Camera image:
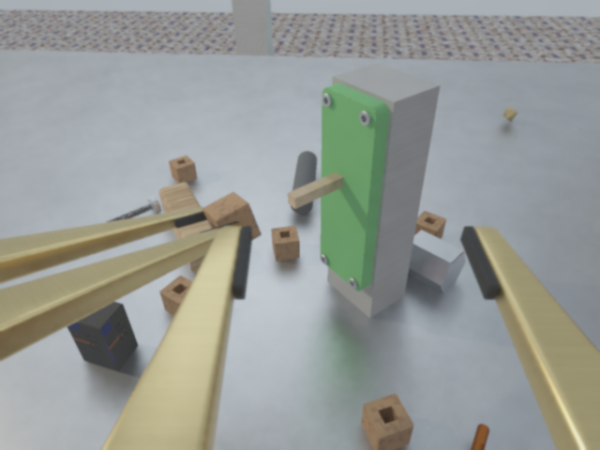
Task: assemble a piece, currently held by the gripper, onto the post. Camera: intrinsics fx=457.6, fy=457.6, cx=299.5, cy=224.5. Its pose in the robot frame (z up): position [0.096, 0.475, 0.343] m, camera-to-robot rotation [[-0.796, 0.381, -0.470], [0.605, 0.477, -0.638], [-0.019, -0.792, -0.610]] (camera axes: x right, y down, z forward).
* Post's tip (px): x=291, y=200
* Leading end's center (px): x=247, y=212
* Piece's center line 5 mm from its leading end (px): x=238, y=218
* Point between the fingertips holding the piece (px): x=225, y=219
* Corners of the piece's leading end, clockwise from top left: x=233, y=190, x=249, y=202, x=262, y=235, x=246, y=221
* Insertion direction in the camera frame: [0.80, -0.38, 0.47]
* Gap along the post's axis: 24.9 mm
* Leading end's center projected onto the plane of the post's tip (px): x=291, y=193
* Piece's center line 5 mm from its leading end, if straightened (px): x=238, y=216

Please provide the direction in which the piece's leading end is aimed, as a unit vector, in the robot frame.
[-0.98, 0.07, 0.19]

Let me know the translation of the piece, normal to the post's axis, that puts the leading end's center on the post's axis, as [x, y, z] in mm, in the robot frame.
[0.0, -0.3, -4.3]

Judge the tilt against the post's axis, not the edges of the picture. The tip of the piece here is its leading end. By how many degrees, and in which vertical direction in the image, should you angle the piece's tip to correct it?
6° down

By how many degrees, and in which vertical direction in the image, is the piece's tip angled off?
6° up

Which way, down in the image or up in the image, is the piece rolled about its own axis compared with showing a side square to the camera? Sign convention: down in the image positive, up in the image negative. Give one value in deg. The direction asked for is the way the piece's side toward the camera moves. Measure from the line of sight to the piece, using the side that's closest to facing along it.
29

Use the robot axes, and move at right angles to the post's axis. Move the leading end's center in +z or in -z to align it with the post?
-z

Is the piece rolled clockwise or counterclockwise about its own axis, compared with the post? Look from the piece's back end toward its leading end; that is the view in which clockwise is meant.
Counterclockwise

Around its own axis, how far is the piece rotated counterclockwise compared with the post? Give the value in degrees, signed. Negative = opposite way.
12

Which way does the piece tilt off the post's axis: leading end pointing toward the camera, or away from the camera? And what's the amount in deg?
Toward, 10°

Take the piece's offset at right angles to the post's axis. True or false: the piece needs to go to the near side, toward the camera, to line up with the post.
False

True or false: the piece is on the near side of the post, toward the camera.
True
